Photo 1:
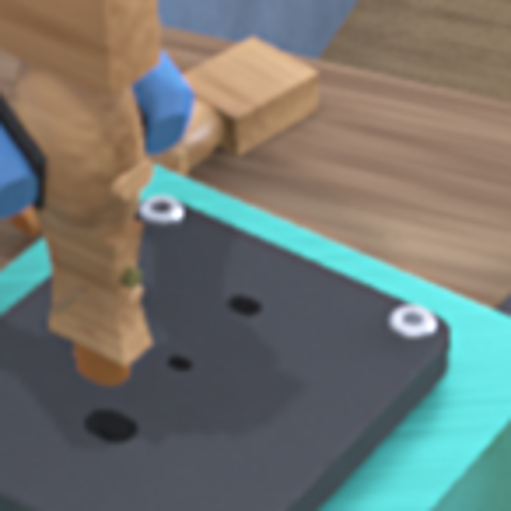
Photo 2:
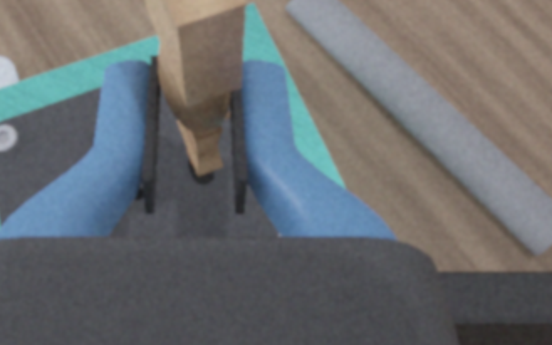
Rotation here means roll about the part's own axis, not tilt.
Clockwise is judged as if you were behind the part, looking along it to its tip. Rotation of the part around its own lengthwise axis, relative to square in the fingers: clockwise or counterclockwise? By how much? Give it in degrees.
counterclockwise, 20°
